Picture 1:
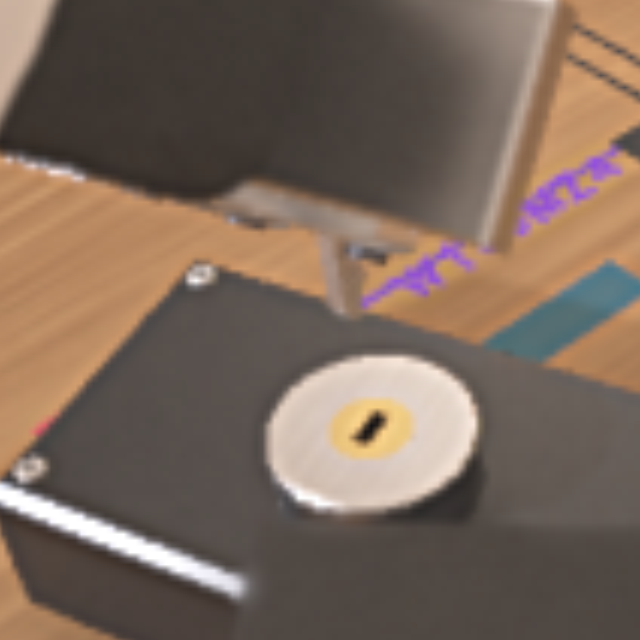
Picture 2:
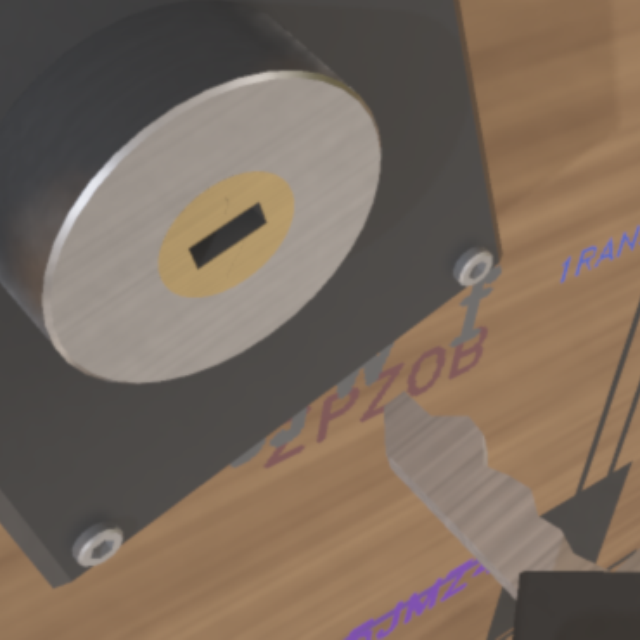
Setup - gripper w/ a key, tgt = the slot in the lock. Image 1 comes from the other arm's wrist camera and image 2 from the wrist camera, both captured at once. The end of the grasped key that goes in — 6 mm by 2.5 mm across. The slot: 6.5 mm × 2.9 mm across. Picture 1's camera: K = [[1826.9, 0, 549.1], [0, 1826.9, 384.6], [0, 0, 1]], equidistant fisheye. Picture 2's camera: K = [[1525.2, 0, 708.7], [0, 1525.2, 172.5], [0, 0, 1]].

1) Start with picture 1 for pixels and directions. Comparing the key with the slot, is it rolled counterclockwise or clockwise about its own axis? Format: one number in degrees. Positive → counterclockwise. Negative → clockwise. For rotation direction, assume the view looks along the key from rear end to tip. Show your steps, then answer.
Across its tip, its midline runs from [344, 310] to [360, 315]
Matched to the slot, that would run from [344, 310] to [360, 315]
So it's rolled about 0°
Final answer: 0
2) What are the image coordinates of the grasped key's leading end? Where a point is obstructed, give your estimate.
[352, 313]
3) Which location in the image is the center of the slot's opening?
[371, 428]
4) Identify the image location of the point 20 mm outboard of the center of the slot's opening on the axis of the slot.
[353, 320]
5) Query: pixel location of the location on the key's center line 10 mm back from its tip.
[342, 254]
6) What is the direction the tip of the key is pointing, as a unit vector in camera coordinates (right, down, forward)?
[0.05, 0.71, 0.70]
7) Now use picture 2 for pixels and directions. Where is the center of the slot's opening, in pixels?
[228, 235]
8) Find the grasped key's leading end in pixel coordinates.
[396, 407]
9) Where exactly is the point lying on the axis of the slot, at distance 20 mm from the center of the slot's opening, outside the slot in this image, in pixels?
[385, 395]
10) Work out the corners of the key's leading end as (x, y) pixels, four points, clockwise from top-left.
[383, 406], [404, 390], [409, 407], [389, 423]
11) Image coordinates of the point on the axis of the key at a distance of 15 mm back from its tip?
[532, 546]
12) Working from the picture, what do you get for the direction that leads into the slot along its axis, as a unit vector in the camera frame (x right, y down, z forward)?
[-0.70, -0.56, 0.44]
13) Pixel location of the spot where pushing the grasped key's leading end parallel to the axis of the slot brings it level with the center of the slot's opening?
[228, 235]
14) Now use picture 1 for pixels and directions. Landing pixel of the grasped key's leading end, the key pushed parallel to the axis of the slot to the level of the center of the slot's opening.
[371, 428]
